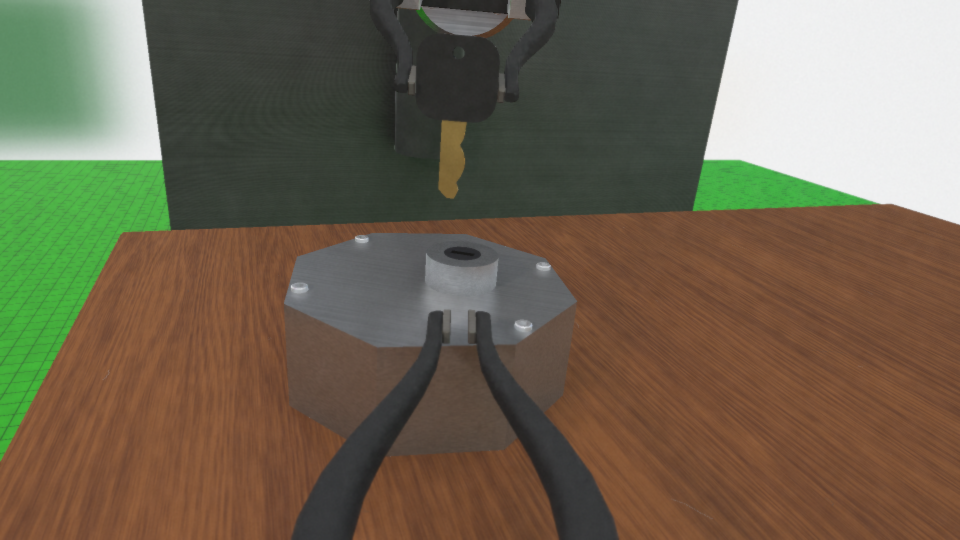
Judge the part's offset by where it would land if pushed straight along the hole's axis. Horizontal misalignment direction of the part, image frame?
left
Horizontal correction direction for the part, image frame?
right
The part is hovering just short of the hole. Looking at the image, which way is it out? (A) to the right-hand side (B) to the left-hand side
B
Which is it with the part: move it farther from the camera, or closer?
Move it farther from the camera, 12 mm.
